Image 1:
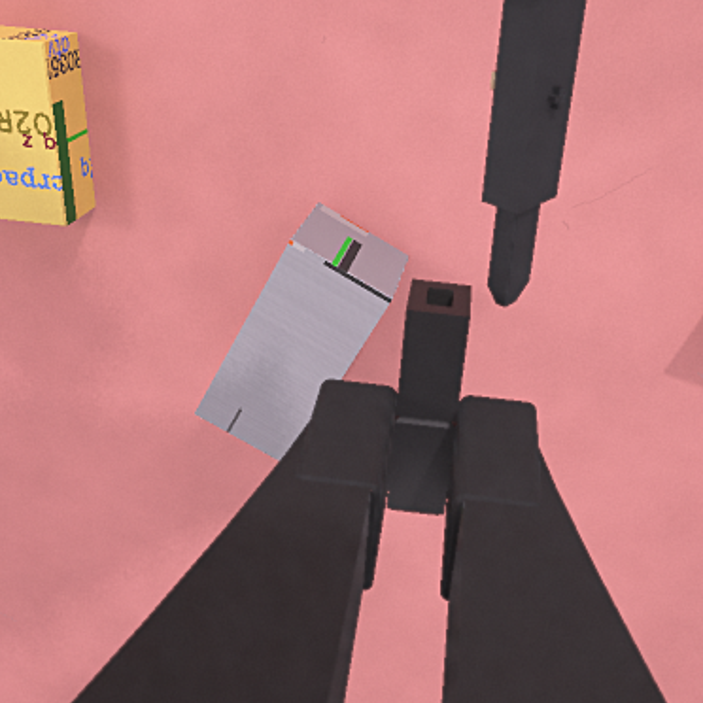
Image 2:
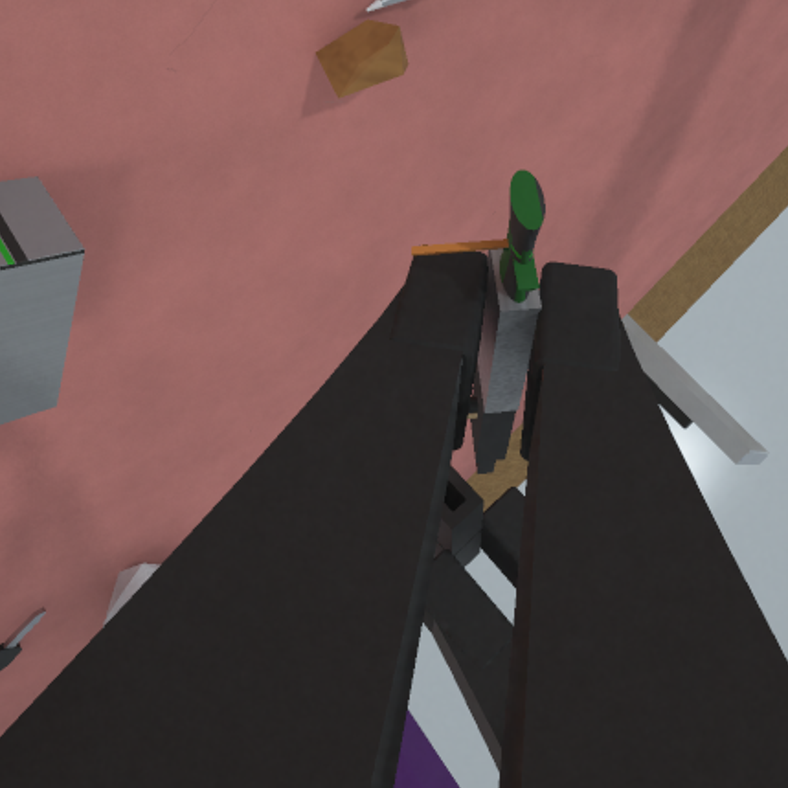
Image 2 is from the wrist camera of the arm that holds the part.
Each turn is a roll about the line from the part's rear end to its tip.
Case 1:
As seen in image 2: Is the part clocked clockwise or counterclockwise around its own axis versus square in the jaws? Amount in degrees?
counterclockwise, 15 deg

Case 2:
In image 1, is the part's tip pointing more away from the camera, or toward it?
away

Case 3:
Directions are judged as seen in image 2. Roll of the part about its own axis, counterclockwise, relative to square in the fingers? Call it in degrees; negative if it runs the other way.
15

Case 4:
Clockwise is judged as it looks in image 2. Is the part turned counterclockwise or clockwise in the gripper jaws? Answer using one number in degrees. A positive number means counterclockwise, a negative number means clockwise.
15
